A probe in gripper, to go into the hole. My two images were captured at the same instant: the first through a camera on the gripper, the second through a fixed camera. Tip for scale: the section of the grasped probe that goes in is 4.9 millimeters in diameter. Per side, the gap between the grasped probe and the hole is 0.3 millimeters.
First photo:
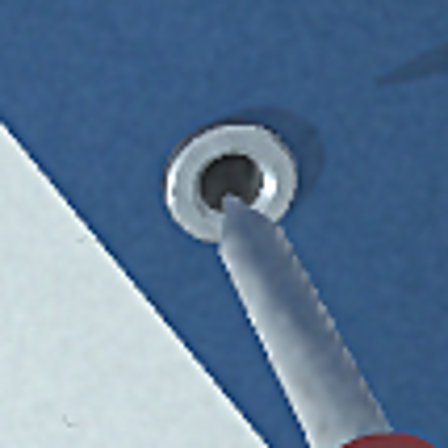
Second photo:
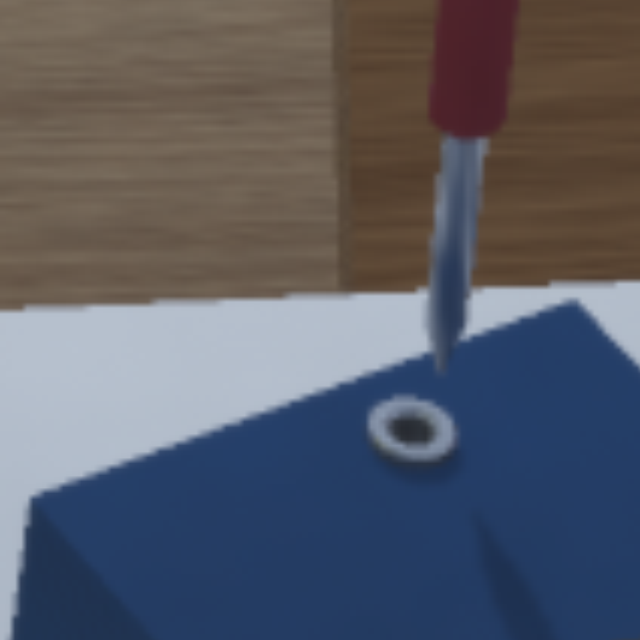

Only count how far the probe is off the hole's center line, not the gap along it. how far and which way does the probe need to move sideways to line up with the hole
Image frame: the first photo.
2.4 mm right

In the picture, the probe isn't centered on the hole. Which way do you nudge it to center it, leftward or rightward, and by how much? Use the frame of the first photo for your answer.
Rightward, 2.4 mm

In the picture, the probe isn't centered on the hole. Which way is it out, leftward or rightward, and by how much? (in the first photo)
Leftward, 2.4 mm

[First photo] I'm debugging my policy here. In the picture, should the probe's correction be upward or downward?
Downward

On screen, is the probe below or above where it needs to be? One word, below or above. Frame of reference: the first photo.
above

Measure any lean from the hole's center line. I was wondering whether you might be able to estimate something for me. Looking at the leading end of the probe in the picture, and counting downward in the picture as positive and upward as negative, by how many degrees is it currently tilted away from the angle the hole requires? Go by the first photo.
-5.0°
